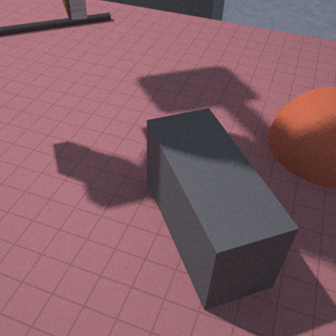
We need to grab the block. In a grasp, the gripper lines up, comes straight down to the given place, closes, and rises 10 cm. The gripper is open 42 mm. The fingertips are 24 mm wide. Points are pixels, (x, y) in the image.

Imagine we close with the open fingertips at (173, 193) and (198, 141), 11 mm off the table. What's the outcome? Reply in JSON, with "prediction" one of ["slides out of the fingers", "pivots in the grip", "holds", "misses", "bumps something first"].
{"prediction": "bumps something first"}
